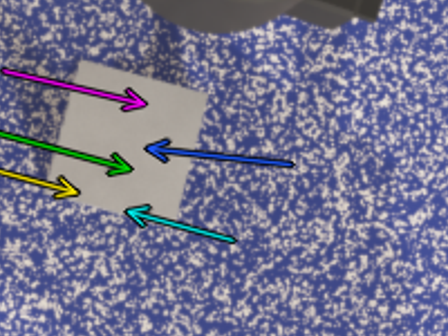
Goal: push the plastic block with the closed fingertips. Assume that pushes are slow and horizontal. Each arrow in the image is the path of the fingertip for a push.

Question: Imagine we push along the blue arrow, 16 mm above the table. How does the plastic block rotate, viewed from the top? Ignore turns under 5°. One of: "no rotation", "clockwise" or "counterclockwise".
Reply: no rotation
